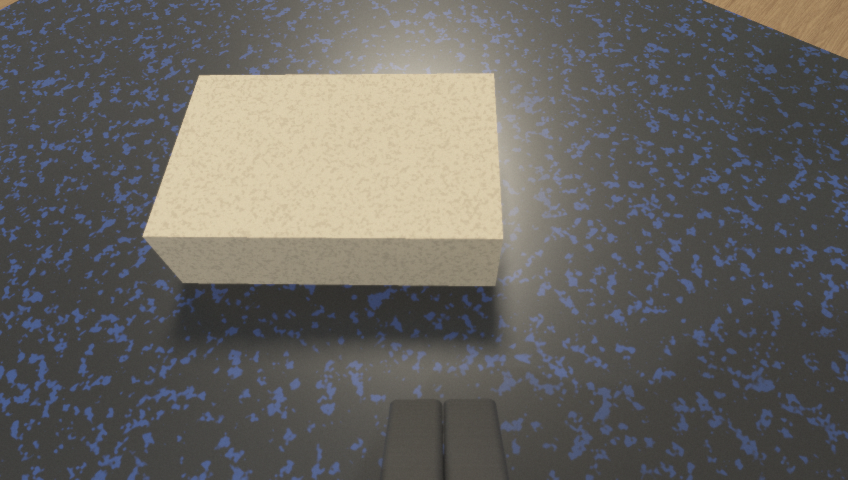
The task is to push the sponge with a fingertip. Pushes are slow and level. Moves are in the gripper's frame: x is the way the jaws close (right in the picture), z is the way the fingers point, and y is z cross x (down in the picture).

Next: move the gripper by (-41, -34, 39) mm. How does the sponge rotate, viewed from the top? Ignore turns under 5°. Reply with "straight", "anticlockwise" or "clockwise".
clockwise

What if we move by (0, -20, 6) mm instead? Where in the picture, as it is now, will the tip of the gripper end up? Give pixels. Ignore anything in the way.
(441, 335)
